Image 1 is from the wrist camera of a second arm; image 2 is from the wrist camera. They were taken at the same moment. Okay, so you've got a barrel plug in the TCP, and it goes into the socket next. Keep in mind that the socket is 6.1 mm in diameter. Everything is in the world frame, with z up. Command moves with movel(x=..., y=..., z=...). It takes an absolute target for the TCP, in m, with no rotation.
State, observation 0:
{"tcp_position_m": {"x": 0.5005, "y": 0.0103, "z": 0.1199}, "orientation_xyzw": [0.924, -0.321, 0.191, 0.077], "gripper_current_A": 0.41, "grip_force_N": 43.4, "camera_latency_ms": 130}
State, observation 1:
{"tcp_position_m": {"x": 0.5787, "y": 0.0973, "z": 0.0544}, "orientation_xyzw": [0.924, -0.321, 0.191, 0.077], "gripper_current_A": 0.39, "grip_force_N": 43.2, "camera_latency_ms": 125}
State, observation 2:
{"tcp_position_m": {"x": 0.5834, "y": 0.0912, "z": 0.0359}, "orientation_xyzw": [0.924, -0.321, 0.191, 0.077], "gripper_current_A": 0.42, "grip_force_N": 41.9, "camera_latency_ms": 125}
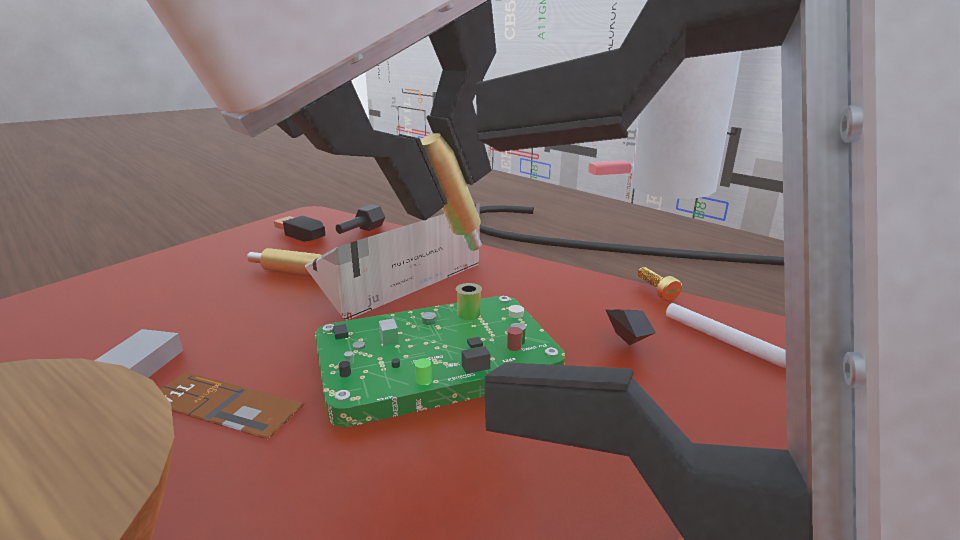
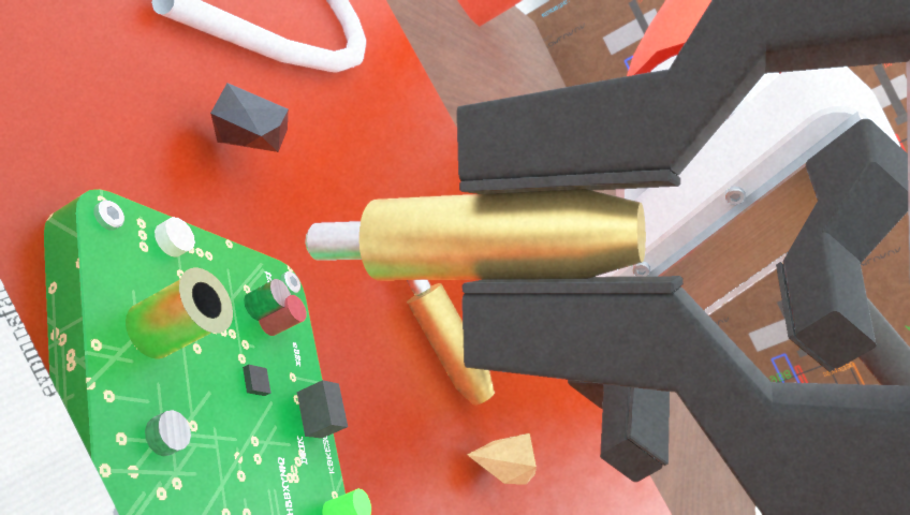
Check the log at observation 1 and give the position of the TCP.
{"x": 0.5787, "y": 0.0973, "z": 0.0544}
